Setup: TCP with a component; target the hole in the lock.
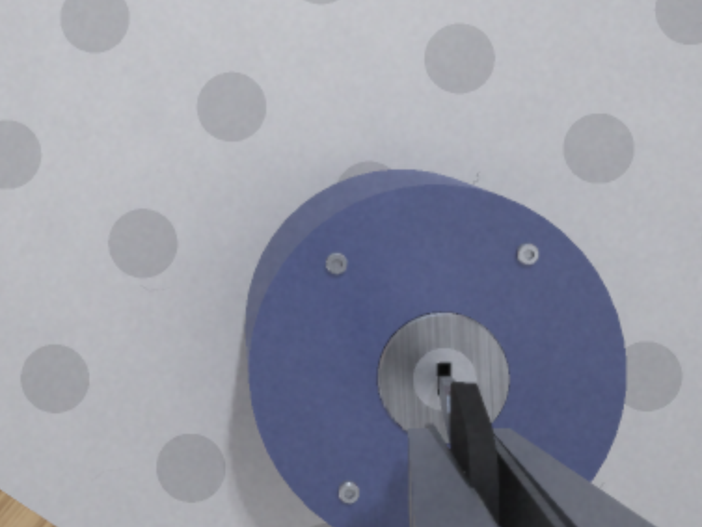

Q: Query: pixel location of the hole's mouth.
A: (444, 379)
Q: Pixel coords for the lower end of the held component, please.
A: (445, 380)
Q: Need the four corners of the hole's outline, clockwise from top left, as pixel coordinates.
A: (436, 362), (451, 362), (452, 395), (438, 396)
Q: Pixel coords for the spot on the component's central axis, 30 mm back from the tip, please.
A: (466, 462)
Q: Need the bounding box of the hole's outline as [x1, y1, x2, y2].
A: [436, 362, 452, 396]
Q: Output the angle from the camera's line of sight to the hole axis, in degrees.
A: 27.1°
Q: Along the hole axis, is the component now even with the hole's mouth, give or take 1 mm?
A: yes
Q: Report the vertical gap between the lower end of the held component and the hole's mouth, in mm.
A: 0.4 mm
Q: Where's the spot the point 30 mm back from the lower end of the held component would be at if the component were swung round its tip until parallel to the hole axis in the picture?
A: (507, 462)
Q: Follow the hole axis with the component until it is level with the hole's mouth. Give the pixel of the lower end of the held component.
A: (444, 380)
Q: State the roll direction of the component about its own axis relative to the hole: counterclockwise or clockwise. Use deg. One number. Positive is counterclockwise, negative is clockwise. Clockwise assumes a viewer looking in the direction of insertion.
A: -2.7
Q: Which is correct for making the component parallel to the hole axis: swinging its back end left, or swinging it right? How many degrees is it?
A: right, 11.3°
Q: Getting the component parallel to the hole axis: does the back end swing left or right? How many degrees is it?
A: right, 11.3°
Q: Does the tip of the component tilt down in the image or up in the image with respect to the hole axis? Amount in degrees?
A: up, 0.8°
